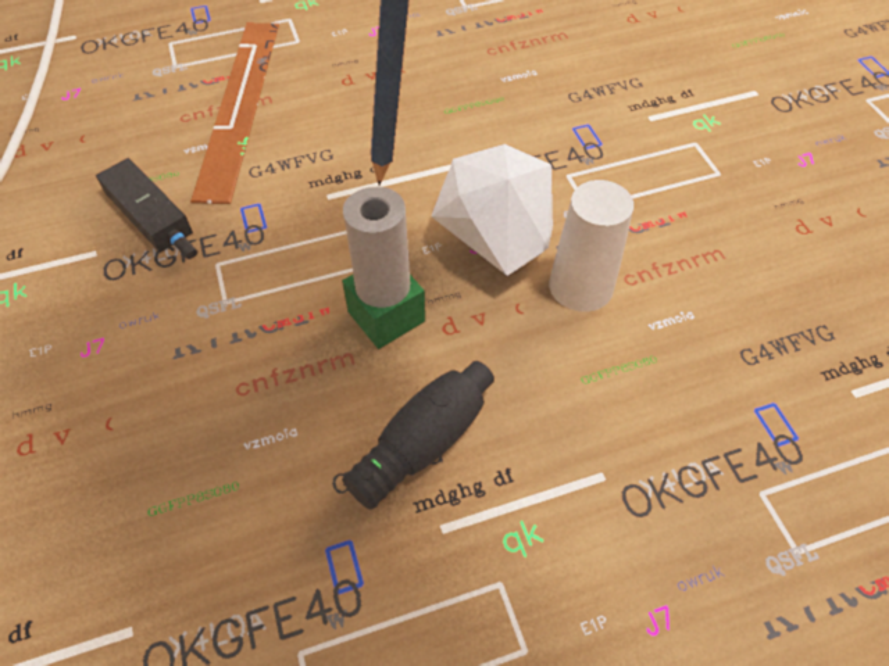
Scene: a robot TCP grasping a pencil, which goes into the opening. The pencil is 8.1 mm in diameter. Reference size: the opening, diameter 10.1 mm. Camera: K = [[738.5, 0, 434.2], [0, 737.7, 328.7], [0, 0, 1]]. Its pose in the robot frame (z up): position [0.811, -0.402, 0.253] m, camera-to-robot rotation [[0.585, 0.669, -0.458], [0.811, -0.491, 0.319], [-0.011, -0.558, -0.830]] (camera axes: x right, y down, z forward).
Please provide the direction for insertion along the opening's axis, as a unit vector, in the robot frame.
[0.00, 0.00, -1.00]
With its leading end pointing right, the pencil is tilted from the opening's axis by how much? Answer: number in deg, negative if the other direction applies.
-7
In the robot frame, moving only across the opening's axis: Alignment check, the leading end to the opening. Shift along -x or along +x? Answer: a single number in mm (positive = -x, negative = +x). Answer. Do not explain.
+0.2
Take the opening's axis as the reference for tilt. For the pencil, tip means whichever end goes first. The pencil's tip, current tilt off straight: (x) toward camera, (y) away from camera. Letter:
y
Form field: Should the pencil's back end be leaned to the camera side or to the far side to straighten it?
The back end should be leaned 6° to the far side.
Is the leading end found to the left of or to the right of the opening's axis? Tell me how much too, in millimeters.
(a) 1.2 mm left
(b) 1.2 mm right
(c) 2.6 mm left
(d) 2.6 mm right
d
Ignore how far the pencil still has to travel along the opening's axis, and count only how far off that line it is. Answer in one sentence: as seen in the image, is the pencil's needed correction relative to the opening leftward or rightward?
Its needed correction is leftward.
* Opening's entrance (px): [374, 208]
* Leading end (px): [379, 185]
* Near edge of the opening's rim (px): [375, 219]
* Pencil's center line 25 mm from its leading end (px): [383, 131]
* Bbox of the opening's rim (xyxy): [359, 198, 388, 219]
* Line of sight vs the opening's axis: 43 degrees
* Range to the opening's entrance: 25.9 cm
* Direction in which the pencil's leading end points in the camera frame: [-0.12, 0.49, 0.87]
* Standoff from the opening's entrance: 9.8 mm
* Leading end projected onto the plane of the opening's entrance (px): [381, 205]
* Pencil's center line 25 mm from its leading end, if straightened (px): [373, 126]
